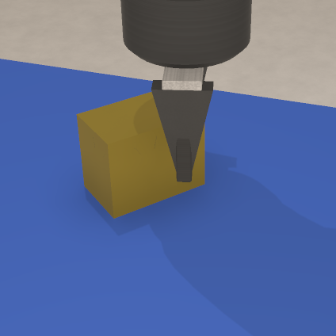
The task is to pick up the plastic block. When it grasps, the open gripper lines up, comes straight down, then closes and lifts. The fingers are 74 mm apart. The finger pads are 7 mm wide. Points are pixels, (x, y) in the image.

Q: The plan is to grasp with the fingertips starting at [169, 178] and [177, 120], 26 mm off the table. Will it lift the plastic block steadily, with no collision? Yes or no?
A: Yes
